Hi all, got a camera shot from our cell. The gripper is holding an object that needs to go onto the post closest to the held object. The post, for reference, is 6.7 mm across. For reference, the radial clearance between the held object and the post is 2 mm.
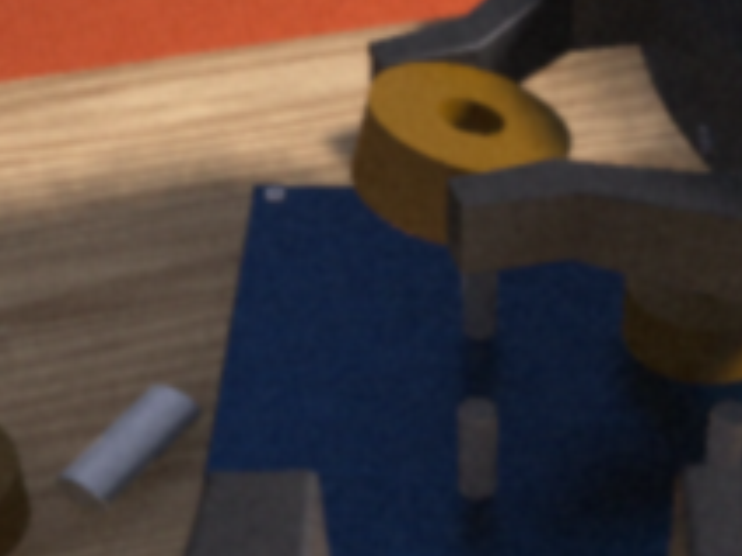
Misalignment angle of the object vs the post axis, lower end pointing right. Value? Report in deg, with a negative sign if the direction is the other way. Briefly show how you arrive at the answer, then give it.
Lower end at (449, 192)
10 mm back along its center line: (465, 136)
If it were straight, that would be at (449, 137)
The difference has a component of 16.4 px right
At about 6.66 px/mm, that's 16.4 / 6.66 = 2.5 mm
Its top leans asin(2.5 / 10) = 14° that way, so its lower end points left
=> -14
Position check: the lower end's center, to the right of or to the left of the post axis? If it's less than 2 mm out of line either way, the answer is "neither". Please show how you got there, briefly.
Lower end at (449, 192), post at (477, 409)
Gap along the axis ≈ 45.6 mm
Pushed straight on, it lands at (452, 409)
Its miss has a component of 25.9 px left
Scale that way ≈ 5.82 px/mm
Offset = 25.9 / 5.82 = 4.5 mm
=> left
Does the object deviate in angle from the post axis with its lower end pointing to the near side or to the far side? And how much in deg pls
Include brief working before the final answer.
If it were straight, the object would be seen about 54° from end-on
It's seen about 60° from end-on
Its top leans 60 - 54 = 6° to the far side, so its lower end points to the near side
=> 6 deg to the near side
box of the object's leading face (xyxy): [349, 137, 547, 251]
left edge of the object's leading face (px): (349, 170)
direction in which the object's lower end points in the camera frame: [-0.25, 0.75, 0.61]
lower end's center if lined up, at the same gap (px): (478, 192)
